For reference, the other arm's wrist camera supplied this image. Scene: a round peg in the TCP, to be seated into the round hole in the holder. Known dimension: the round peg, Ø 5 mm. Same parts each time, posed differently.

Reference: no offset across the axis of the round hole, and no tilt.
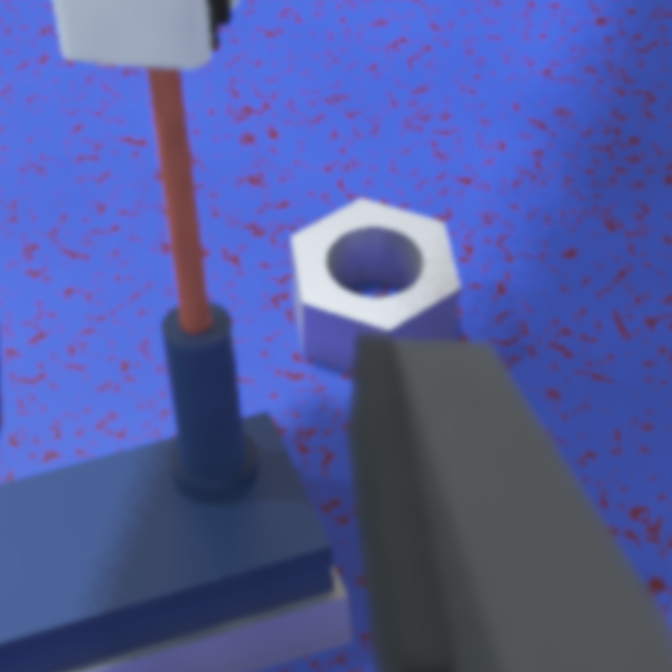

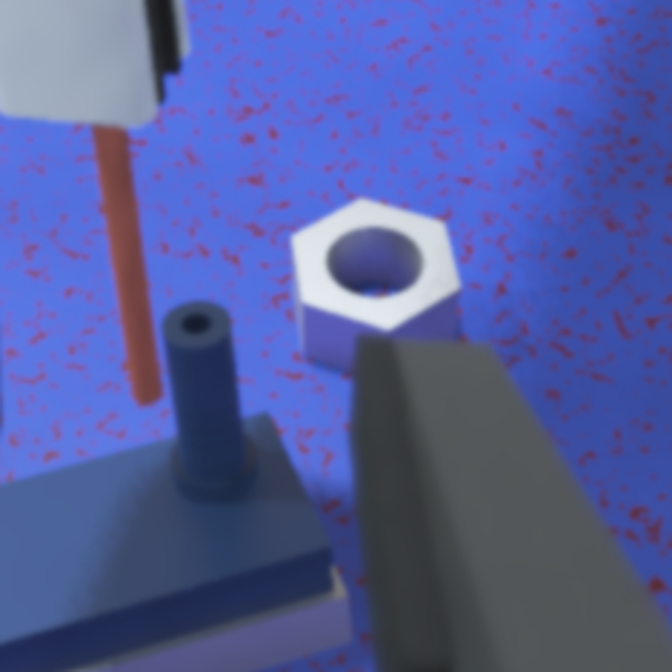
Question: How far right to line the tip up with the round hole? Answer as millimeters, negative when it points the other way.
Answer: 9
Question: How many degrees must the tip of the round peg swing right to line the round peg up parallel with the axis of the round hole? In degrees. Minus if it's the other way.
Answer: 1
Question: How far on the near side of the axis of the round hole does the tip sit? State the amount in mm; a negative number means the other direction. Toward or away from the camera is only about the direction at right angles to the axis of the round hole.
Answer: 18
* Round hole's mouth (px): (196, 323)
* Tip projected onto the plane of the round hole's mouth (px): (150, 408)
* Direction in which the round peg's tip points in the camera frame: [0.07, 0.77, 0.63]
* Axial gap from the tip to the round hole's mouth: 3 mm

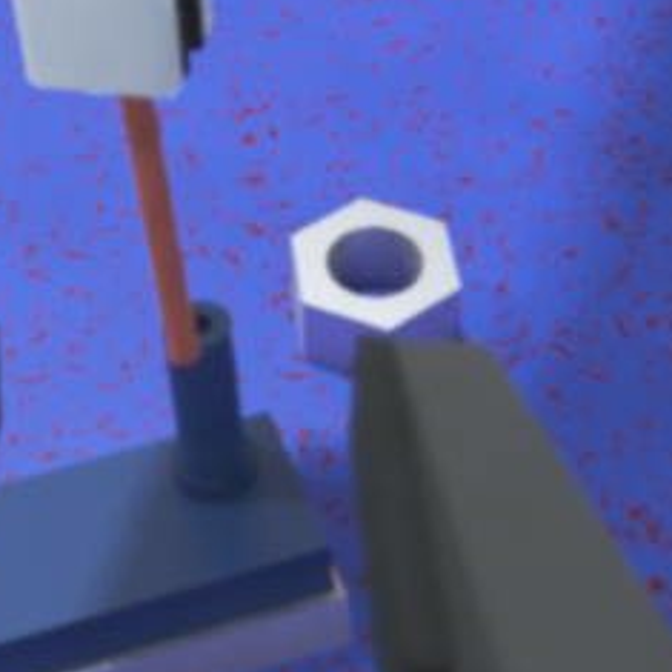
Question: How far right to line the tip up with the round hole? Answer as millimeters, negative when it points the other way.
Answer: 3
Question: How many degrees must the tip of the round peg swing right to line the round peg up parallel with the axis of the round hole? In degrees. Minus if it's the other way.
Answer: -2
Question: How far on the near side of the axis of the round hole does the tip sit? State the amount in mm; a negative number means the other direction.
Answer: 9
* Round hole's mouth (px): (196, 323)
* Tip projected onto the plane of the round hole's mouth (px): (185, 362)
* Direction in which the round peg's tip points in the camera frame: [0.12, 0.75, 0.65]
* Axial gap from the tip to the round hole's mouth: 2 mm

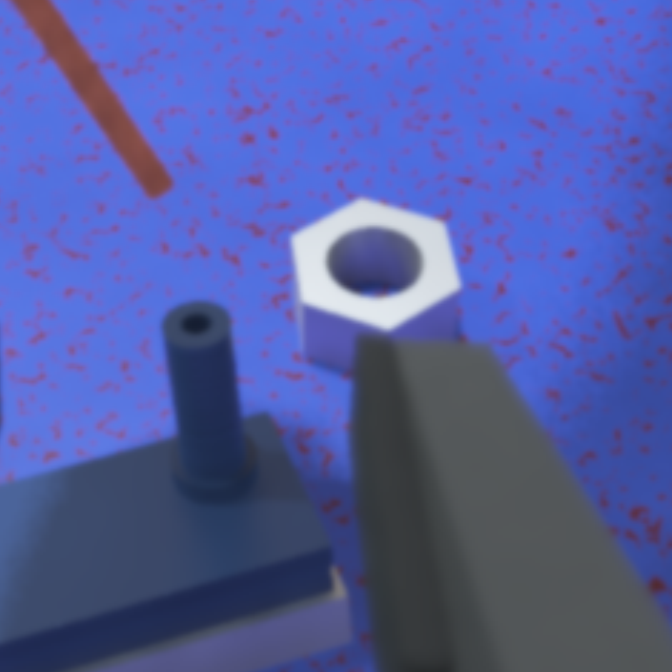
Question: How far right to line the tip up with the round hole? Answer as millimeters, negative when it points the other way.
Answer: 3
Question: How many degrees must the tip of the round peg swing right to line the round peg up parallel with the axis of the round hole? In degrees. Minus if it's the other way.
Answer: -24
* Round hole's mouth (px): (196, 323)
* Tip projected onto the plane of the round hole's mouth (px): (179, 325)
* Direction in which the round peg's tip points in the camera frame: [0.49, 0.70, 0.52]
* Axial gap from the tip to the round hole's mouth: 28 mm

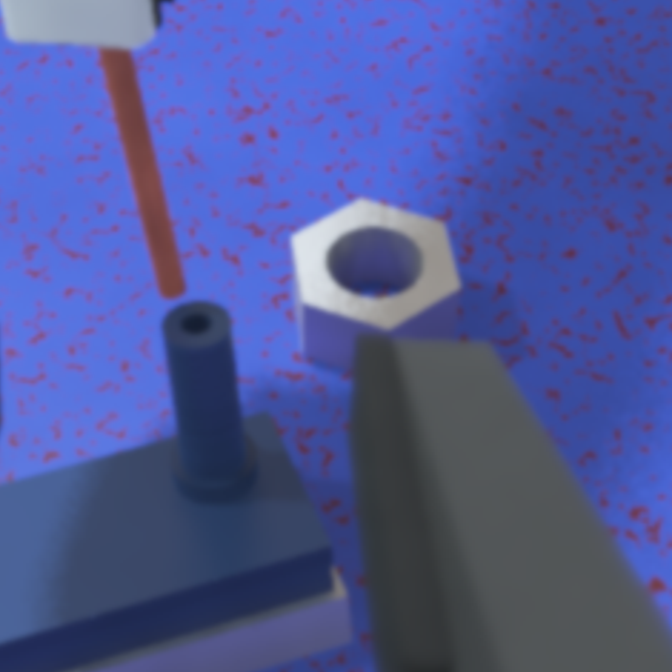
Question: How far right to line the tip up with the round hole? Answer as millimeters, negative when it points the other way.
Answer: 3
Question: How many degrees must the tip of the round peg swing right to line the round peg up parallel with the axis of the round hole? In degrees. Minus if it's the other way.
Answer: -4
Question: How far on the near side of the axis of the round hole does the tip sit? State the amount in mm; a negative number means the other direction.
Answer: -7
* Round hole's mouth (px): (196, 323)
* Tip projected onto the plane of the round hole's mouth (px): (174, 300)
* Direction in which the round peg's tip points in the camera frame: [0.15, 0.71, 0.69]
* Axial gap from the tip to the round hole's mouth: 2 mm

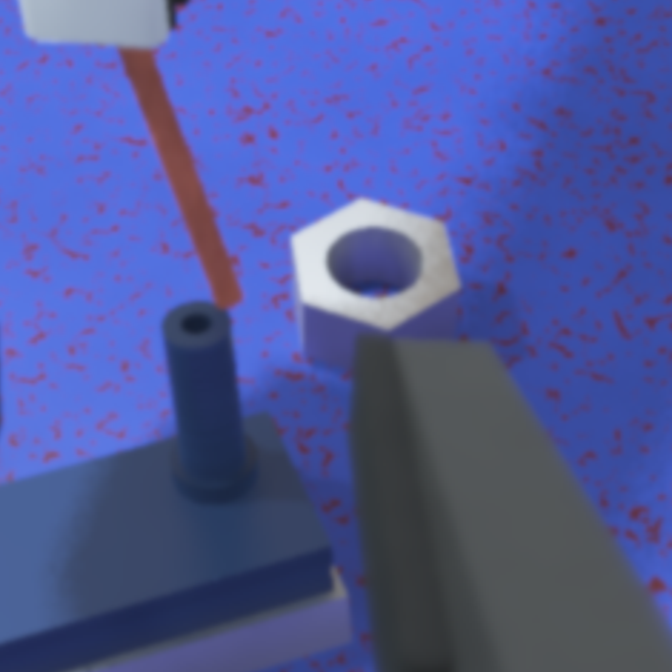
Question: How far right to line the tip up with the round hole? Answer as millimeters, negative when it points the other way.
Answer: -6
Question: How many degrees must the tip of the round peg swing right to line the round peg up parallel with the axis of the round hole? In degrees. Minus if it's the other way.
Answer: -12
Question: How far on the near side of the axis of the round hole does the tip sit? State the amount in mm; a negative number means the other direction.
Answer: -4
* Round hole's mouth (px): (196, 323)
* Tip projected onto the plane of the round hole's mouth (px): (230, 303)
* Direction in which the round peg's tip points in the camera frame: [0.29, 0.76, 0.59]
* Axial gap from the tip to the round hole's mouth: 1 mm
